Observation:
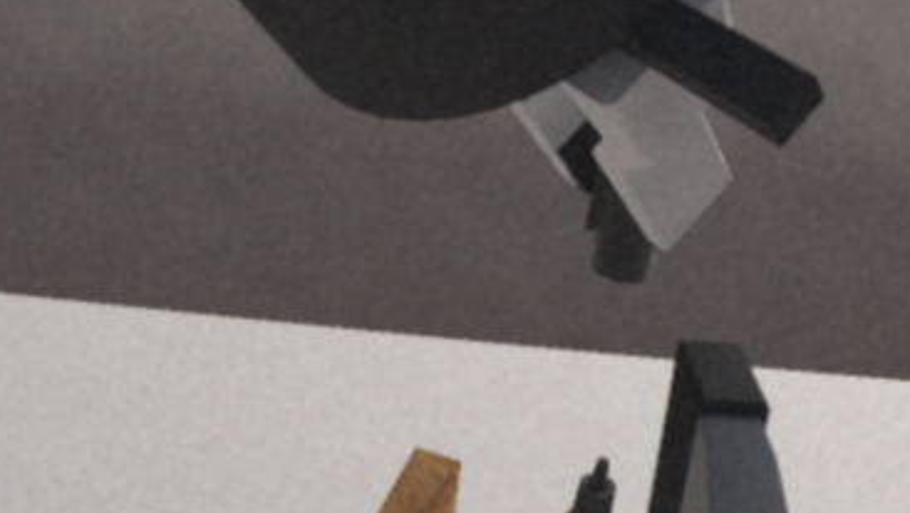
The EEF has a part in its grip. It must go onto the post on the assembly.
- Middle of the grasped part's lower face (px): [620, 267]
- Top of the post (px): [603, 460]
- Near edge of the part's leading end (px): [616, 284]
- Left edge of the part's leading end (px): [590, 261]
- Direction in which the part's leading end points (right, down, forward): [-0.11, 0.82, 0.56]
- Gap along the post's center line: 48.9 mm
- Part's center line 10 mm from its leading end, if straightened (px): [629, 224]
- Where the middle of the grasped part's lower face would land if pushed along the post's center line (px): [579, 459]

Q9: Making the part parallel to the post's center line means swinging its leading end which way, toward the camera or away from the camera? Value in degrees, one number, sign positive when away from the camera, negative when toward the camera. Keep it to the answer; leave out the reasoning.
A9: -2

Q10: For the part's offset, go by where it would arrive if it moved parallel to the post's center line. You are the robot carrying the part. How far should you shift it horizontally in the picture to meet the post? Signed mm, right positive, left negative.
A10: +5.1 mm

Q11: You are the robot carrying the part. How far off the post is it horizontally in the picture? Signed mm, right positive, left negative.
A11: -5.1 mm
